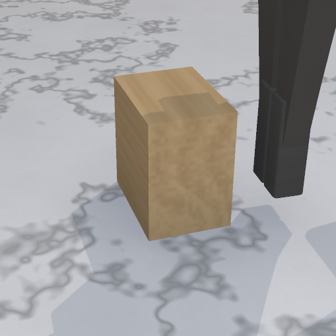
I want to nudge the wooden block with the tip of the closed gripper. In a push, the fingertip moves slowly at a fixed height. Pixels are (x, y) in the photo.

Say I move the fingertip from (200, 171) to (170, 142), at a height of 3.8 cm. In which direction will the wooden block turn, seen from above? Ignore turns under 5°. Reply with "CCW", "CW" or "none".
CW
